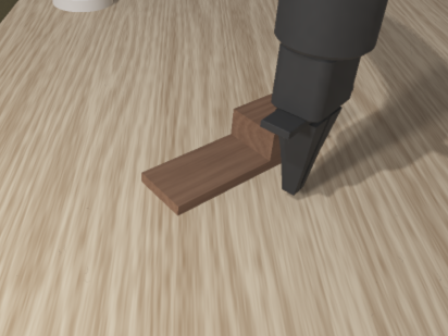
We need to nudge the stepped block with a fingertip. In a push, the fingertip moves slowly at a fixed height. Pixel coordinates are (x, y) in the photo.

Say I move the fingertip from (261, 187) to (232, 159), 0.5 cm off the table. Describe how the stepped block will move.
It slides, and turns clockwise by about 25° (seen from above).
